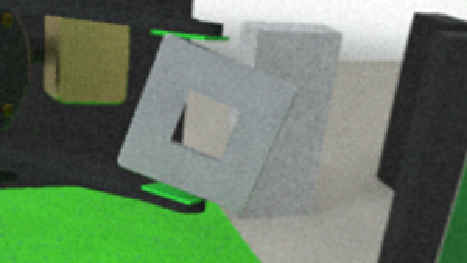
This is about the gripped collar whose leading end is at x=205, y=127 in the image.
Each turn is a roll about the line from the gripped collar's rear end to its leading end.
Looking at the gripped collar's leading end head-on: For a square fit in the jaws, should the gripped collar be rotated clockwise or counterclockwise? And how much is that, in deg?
Counterclockwise, 17°
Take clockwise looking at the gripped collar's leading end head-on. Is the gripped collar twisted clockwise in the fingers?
Yes
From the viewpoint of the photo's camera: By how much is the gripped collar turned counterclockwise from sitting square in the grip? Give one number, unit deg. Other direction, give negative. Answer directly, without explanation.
-17
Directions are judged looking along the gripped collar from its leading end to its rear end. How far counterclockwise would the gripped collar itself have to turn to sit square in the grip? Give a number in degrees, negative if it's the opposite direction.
+17
